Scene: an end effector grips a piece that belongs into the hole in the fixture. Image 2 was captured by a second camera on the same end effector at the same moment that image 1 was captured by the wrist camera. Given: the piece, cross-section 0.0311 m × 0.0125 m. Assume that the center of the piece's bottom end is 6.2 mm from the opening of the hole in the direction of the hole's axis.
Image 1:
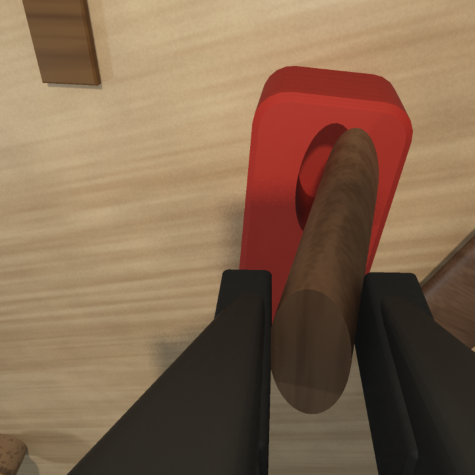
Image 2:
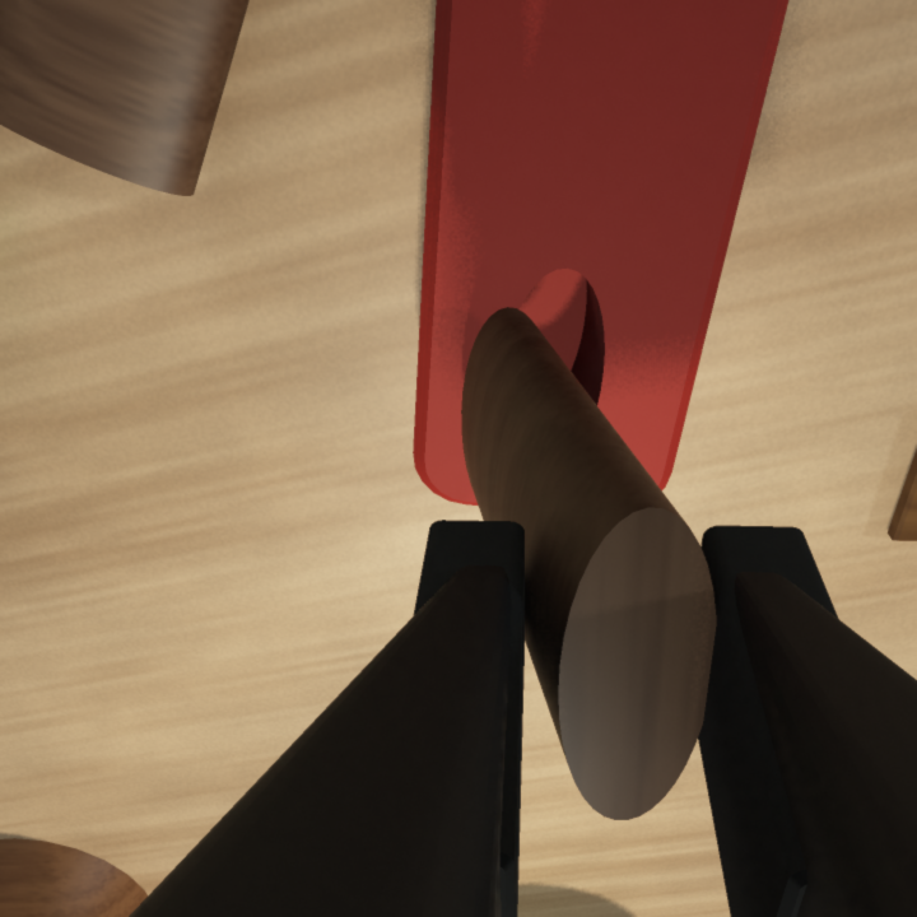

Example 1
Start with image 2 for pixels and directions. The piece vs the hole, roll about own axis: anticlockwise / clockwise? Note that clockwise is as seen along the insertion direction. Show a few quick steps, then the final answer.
Across its tip, its midline runs from (461, 430) to (556, 420)
Matched to the hole, that would run from (461, 425) to (556, 424)
So it's rolled about 6° anticlockwise
Answer: Anticlockwise

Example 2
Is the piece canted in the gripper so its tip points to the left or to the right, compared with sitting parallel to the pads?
Left

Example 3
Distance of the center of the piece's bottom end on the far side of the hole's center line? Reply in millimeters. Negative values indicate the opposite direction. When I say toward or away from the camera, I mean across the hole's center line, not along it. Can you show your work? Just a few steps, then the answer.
Image 2: tip at (509, 425), hole at (549, 385)
Image 1: tip at (349, 190), hole at (324, 185)
Let g be the gap along the axis, d the offset away from image 2's camera, and s the offset to the right in image 2
s ≈ -5.7 mm
In image 2 it looks 4.1 mm out along the axis: 0.46 g + 0.89 d + 0.05 s = 4.1
In image 1 it looks 1.4 mm out along the axis: 0.47 g - 0.88 d = 1.4
Solving: g = 6.2 mm, d = 1.7 mm
Answer: 1.7

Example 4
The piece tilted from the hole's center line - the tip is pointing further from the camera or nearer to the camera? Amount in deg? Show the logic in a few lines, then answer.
If it were straight, the piece would be seen about 30° from end-on
It's seen about 27° from end-on
Its tail end leans 30 - 27 = 3° nearer to the camera, so its tip points further from the camera
Answer: 3° further

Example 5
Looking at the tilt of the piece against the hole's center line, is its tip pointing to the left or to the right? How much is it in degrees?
11° left
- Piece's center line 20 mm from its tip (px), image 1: (336, 244)
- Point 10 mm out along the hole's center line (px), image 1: (324, 206)
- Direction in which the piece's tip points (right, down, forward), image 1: [0.32, -0.62, 0.72]
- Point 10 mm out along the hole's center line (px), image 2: (555, 422)
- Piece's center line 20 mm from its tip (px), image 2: (547, 501)
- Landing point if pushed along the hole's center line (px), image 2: (508, 402)
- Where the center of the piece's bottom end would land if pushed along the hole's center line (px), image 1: (347, 177)

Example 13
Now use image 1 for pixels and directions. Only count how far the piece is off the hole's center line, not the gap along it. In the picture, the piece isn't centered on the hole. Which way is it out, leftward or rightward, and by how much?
Rightward, 5.8 mm

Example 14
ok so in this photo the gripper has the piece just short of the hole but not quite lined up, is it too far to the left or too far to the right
too far to the right

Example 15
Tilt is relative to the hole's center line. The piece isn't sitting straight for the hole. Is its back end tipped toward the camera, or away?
Away

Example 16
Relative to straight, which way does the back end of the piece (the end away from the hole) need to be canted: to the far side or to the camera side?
Camera side
